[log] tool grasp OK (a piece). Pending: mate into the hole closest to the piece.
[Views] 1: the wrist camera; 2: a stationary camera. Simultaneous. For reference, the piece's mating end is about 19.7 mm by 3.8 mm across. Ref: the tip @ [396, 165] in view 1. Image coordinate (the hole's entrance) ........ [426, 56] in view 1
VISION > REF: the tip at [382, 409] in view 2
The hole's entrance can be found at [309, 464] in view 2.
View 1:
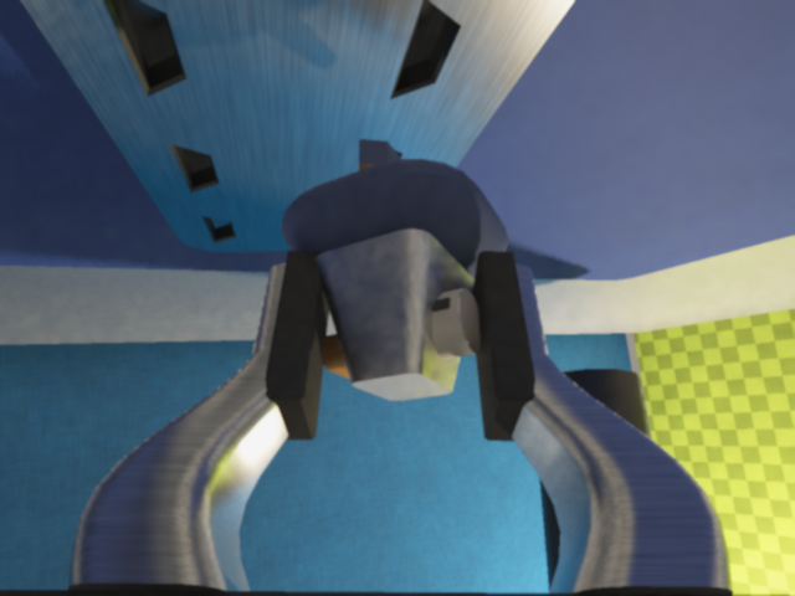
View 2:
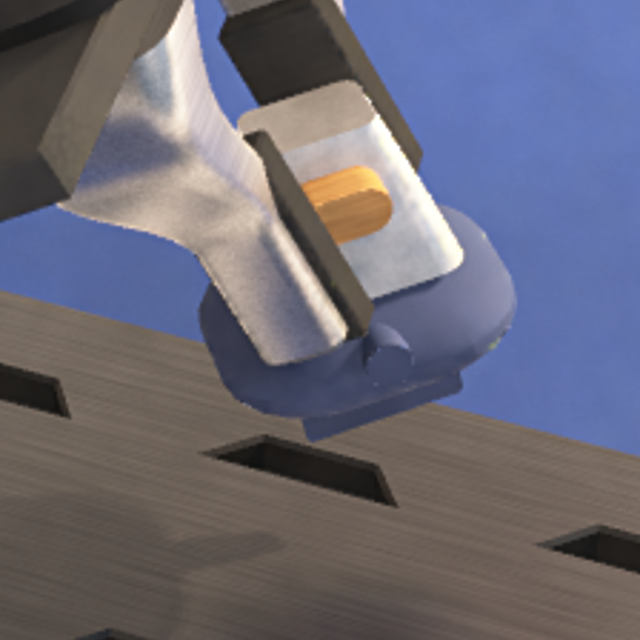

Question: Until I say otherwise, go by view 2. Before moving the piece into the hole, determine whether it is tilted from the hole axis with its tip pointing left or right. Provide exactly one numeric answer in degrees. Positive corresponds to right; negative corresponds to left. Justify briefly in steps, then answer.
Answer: Tip at [382, 409]
30 mm back along its center line: [327, 200]
If it were straight, that would be at [391, 192]
The difference has a component of 63.4 px left
At about 8.78 px/mm, that's 63.4 / 8.78 = 7.2 mm
Its tail end leans asin(7.2 / 30) = 14° that way, so its tip points right
Answer: 14

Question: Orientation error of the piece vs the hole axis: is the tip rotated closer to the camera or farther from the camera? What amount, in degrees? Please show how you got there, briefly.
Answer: If it were straight, the piece would be seen about 56° from end-on
It's seen about 55° from end-on
Its tail end leans 56 - 55 = 1° closer to the camera, so its tip points farther from the camera
Answer: Farther, 1°

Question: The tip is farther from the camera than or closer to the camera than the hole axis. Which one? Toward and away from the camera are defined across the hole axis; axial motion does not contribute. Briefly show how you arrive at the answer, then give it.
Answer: View 2: tip at [382, 409], hole at [309, 464]
View 1: tip at [396, 165], hole at [426, 56]
Let g be the gap along the axis, d the offset away from view 2's camera, and s the offset to the right in view 2
s ≈ 8.7 mm
In view 2 it looks 6.8 mm out along the axis: 0.81 g + 0.58 d - 0.01 s = 6.8
In view 1 it looks -7.8 mm across the axis (right is positive): 1.0 d + 0.06 s = -7.8
Solving: g = 14.5 mm, d = -8.3 mm
Answer: Closer

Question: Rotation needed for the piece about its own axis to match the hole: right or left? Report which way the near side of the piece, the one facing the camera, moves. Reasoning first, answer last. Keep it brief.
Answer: Across its tip, its midline runs from [312, 433] to [451, 386]
Matched to the hole, that would run from [316, 404] to [449, 414]
So it's rolled about 38° right
Answer: Left

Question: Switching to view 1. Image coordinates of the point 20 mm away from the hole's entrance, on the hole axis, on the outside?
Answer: [439, 168]

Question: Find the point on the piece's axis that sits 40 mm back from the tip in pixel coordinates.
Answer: [403, 381]

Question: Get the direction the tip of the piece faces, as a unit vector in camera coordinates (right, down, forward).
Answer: [-0.03, -0.92, 0.40]

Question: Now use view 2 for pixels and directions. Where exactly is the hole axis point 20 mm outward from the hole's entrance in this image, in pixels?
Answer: [312, 329]

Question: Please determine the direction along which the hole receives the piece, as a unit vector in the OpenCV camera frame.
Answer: [-0.03, 0.83, 0.55]

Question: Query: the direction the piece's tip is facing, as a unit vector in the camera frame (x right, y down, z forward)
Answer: [0.21, 0.80, 0.56]

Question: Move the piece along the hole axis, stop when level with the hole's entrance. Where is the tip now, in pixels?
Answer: [378, 506]

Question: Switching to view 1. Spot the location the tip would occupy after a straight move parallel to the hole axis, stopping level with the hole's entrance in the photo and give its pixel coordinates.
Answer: [388, 92]

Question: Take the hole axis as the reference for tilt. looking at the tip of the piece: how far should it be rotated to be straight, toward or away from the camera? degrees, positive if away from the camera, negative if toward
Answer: -14°

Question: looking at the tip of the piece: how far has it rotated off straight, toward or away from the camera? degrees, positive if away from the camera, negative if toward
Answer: +14°
